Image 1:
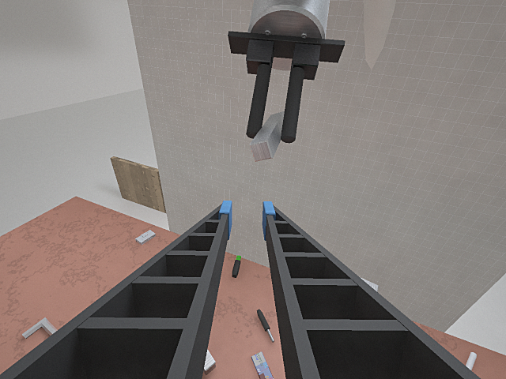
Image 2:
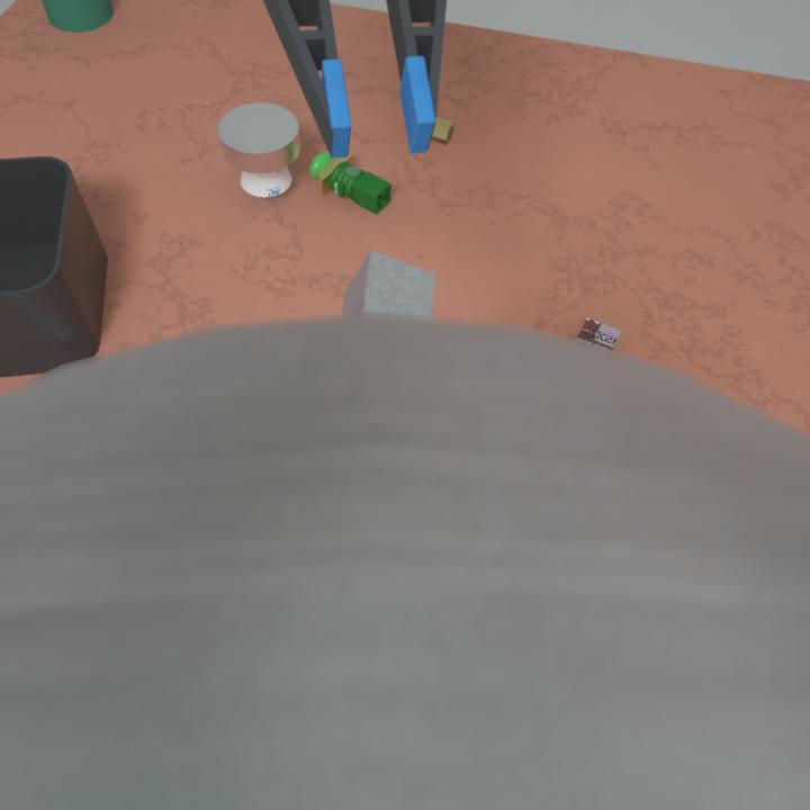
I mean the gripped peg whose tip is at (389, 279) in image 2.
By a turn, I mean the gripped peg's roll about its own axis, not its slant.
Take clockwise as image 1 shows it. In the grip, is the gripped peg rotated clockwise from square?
no

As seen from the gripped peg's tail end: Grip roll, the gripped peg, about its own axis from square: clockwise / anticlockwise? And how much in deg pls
22.7 deg clockwise

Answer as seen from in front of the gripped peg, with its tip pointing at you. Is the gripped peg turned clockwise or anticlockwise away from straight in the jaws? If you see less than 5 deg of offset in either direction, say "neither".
anticlockwise

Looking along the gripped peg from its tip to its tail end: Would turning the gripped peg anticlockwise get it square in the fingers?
no
